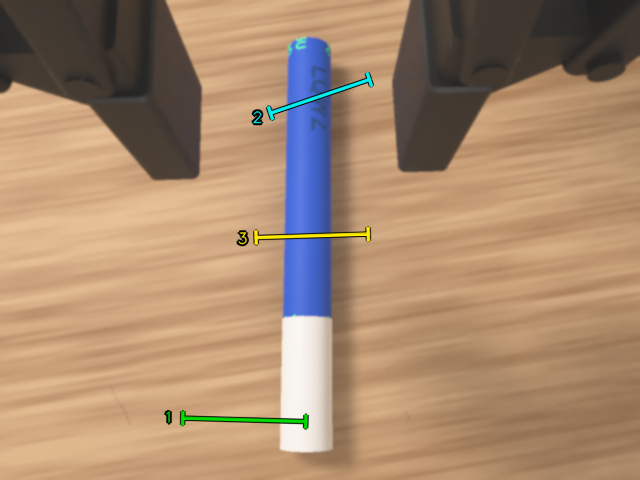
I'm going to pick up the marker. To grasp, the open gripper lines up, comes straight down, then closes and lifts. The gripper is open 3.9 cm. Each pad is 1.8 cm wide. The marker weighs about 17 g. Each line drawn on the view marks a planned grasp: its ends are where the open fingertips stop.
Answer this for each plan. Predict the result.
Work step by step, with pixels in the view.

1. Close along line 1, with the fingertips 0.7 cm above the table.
Open fingertips: [182, 418] and [305, 421]
Way in: a finger hits the marker at [305, 451].
Answer: A finger hits the marker on the way in.
